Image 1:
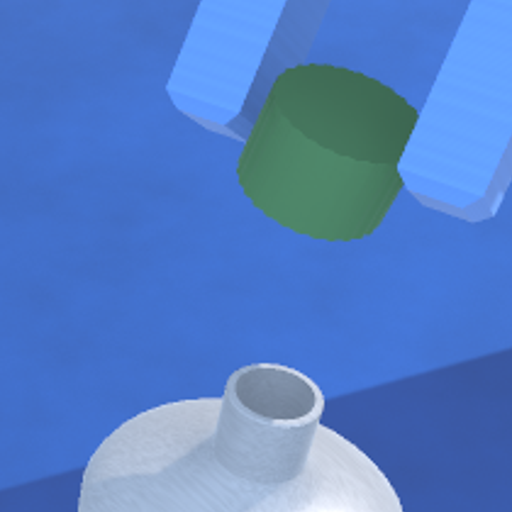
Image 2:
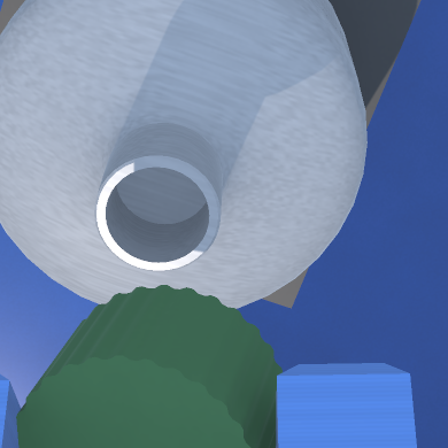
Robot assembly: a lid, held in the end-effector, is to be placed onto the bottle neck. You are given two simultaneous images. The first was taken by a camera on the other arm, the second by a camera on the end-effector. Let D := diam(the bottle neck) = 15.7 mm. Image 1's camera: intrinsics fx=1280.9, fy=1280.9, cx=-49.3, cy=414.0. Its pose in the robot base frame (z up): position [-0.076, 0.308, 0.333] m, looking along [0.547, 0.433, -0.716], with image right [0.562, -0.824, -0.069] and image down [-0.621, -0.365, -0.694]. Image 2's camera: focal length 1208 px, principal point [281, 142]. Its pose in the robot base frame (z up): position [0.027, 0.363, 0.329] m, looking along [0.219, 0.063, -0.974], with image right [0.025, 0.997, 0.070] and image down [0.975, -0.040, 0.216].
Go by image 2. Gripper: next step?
Tilt the lid's back end 12° to the right, pivoting on its leading end. Shift the lid 4.6 mm to the left and 3.0 mm toward the viewer. Then push it straight on.
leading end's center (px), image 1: [309, 189]
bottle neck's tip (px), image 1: [275, 393]
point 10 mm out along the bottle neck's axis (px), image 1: [288, 344]
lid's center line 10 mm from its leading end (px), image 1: [338, 134]
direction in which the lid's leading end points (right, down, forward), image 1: [-0.20, 0.64, 0.74]
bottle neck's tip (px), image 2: [157, 215]
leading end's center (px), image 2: [174, 389]
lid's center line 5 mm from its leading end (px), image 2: [160, 416]
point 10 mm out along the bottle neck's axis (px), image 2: [151, 249]
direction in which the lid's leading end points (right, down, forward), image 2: [0.18, -0.32, 0.93]
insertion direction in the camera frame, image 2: [-0.02, -0.33, 0.94]
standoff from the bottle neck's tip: 34.9 mm
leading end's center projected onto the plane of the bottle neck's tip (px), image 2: [190, 242]
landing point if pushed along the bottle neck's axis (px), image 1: [262, 371]
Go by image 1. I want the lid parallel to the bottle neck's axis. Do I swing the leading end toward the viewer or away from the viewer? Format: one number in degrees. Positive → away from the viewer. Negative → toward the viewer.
-4
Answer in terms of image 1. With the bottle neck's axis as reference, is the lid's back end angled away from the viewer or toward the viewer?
toward
